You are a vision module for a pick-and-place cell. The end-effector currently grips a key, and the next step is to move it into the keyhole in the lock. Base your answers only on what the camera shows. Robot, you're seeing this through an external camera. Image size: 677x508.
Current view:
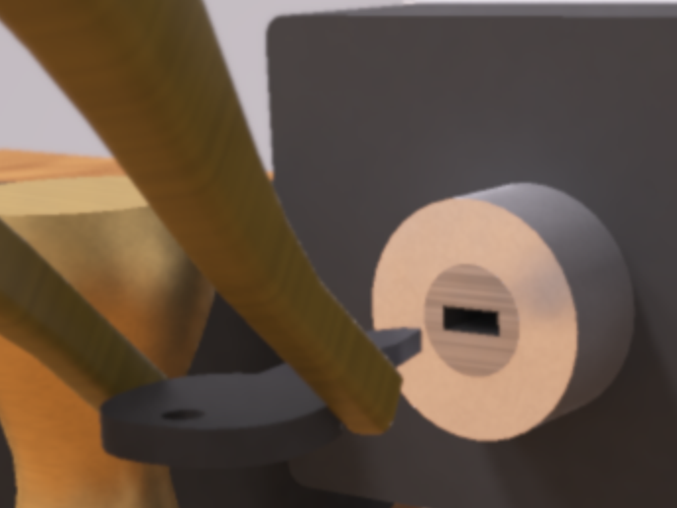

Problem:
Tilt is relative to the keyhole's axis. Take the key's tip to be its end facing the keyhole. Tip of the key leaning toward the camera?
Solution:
No
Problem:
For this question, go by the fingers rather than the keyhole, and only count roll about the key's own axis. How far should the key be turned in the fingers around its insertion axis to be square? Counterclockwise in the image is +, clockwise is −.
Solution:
8°
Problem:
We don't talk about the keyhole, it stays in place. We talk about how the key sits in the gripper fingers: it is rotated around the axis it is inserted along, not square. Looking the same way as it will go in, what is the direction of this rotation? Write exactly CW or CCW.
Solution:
CW
